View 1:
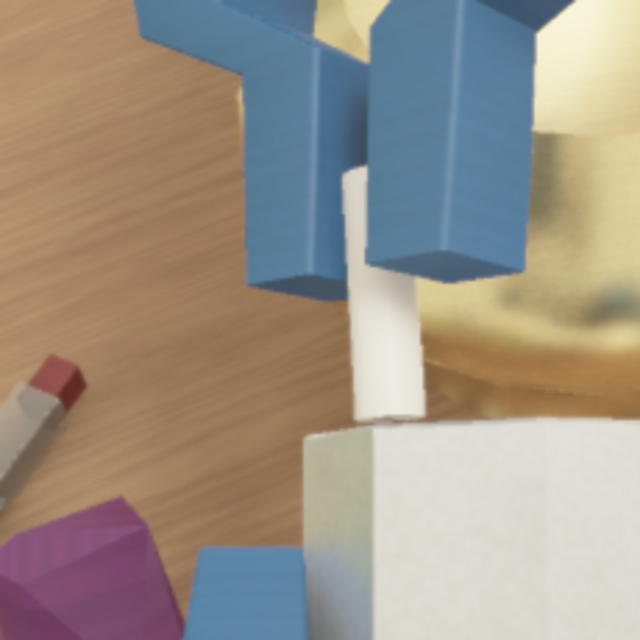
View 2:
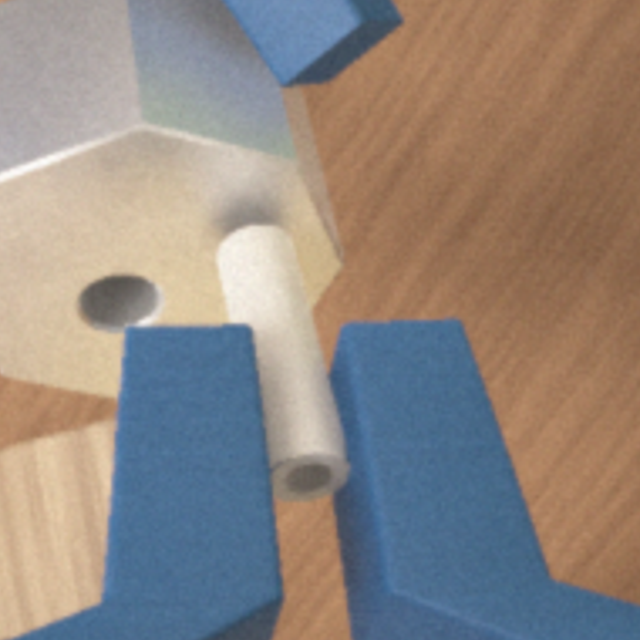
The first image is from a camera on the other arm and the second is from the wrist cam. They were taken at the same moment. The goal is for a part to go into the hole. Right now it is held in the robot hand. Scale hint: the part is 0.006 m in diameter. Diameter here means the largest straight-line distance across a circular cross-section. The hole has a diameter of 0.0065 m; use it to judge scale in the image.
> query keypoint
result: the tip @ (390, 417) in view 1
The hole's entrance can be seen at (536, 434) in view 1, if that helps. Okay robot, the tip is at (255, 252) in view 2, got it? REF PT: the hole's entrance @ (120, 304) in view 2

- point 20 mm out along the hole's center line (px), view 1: (528, 206)
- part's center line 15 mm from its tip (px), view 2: (290, 401)
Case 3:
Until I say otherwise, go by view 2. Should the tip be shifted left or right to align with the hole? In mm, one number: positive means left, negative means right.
11
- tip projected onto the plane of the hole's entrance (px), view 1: (390, 437)
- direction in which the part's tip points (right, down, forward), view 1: [0.04, 0.98, -0.18]
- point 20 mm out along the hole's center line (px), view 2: (137, 507)
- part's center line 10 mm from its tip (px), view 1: (383, 304)
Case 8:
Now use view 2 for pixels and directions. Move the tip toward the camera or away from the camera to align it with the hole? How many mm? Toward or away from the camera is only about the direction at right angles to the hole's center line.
6 mm away
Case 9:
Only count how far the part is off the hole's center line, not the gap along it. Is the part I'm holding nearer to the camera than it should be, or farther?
It's nearer than it should be.
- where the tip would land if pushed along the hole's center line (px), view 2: (252, 236)
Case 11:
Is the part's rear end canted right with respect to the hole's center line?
yes
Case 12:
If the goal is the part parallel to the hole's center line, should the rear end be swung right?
no
